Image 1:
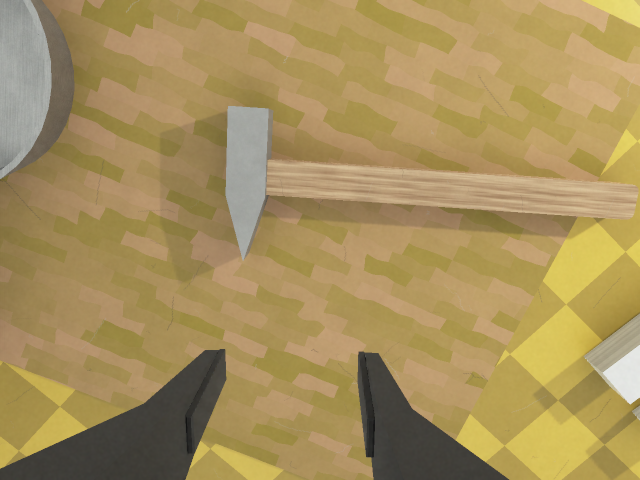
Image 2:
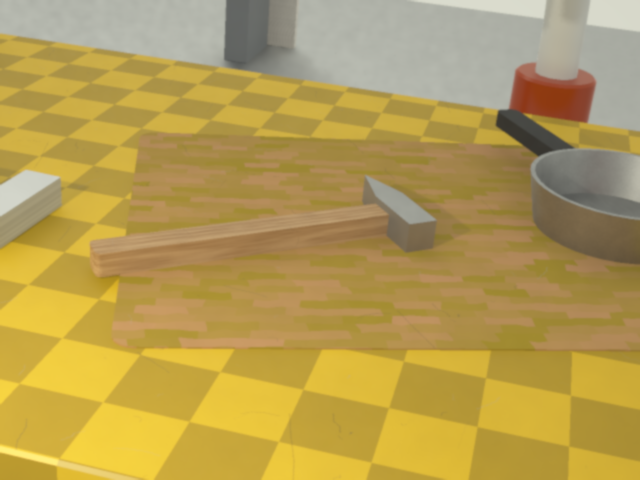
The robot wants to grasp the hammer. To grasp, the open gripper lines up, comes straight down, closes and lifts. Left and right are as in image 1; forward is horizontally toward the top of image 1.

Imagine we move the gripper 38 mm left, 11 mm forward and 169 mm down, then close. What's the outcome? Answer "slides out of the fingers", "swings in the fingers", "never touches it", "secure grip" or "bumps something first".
secure grip

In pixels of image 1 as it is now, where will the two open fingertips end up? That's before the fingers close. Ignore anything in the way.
[221, 223] and [282, 224]
